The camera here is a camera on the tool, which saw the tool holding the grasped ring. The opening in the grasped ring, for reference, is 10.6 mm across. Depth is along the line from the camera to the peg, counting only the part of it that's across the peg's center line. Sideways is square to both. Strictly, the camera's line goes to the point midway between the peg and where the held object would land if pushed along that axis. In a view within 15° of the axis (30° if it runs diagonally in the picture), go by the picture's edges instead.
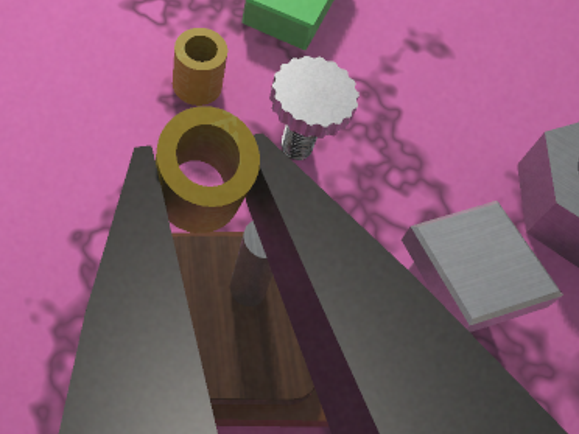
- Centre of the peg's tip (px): [264, 238]
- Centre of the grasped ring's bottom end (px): [196, 187]
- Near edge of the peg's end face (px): [260, 257]
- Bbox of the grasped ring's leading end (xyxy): [152, 145, 241, 233]
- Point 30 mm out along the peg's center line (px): [283, 178]
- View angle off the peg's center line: 24°
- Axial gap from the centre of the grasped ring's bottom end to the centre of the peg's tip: 33.1 mm
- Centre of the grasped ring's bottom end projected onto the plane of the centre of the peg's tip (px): [188, 252]
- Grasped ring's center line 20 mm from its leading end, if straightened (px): [203, 136]

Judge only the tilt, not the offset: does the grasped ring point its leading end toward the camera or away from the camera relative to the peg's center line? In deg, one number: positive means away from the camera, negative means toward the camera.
10

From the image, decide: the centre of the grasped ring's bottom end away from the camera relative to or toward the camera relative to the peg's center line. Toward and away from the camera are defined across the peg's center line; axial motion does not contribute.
Toward
